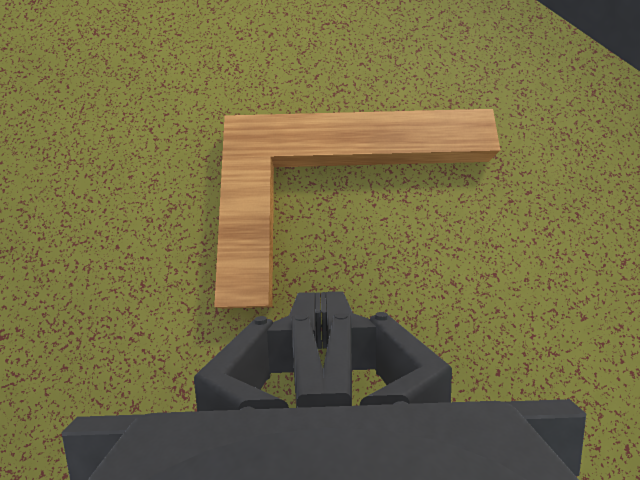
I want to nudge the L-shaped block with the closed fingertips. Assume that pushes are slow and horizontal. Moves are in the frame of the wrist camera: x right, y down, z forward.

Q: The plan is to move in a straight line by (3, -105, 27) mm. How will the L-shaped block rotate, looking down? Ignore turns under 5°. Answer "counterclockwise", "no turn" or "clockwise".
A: no turn

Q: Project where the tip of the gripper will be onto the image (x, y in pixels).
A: (325, 114)

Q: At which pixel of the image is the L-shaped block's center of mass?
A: (322, 169)
